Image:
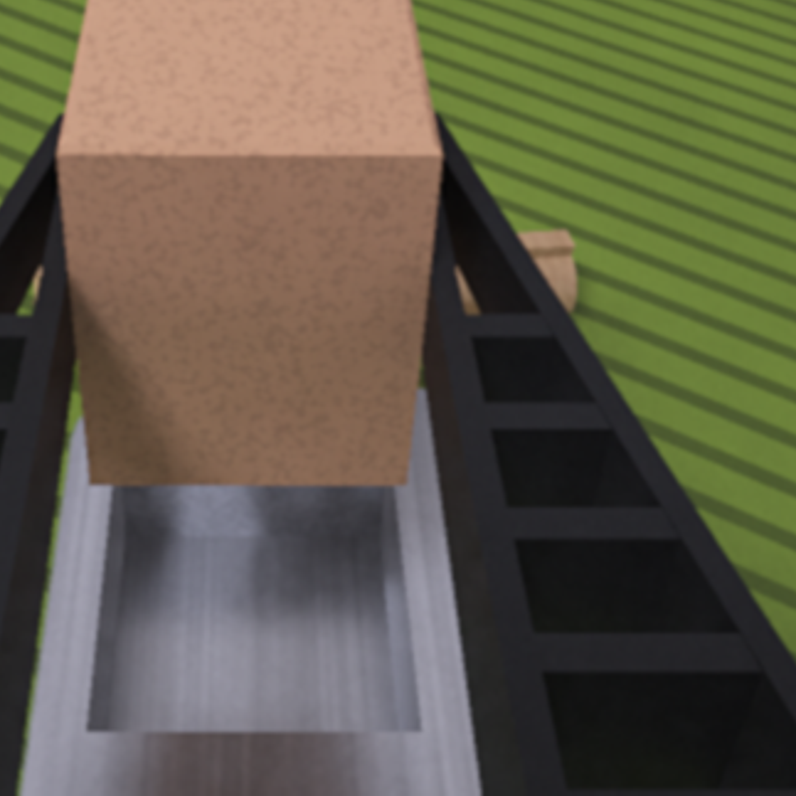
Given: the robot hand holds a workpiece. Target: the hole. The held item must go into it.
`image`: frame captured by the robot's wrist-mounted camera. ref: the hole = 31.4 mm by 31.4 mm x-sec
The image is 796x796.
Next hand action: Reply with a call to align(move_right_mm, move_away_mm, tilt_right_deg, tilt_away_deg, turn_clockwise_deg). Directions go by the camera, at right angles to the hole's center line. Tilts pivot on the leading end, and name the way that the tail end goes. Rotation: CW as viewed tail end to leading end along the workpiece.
align(0.6, -1.1, 0, 0, 0)
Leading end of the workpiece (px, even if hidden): (248, 360)
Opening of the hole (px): (253, 568)
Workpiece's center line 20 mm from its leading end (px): (248, 198)
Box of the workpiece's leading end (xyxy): [96, 258, 399, 484]
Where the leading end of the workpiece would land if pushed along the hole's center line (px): (248, 558)
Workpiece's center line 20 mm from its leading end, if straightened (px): (248, 199)
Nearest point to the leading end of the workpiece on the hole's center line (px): (254, 370)
